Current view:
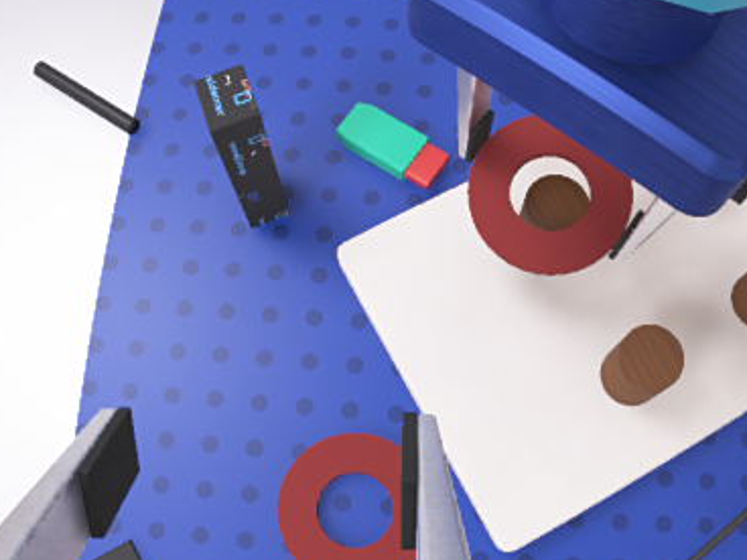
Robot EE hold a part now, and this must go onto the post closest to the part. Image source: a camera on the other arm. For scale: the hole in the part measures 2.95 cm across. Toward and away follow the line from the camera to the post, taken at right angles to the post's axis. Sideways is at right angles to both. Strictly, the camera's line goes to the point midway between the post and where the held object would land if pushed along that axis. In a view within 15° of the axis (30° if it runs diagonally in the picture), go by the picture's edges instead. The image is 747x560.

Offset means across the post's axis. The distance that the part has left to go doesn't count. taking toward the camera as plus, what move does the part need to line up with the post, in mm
-2 mm

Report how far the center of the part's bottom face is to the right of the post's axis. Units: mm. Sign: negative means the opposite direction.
-4

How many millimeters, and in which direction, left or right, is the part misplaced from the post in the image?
4 mm, left

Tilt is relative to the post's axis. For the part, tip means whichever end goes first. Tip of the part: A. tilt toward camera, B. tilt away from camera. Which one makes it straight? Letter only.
A

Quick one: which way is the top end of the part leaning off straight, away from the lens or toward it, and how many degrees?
Toward the lens, 12°

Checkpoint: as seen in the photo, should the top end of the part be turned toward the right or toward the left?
right

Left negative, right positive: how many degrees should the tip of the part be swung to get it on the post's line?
-3°
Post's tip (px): [557, 203]
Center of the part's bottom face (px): [550, 195]
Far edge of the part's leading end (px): [578, 124]
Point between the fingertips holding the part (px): [547, 197]
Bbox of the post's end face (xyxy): [525, 174, 589, 234]
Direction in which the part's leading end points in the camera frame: [0.10, 0.04, 0.99]
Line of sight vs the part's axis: 15 degrees
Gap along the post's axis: 9 mm
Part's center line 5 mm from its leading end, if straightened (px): [552, 189]
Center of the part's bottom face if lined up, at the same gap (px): [561, 194]
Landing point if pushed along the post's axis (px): [546, 204]
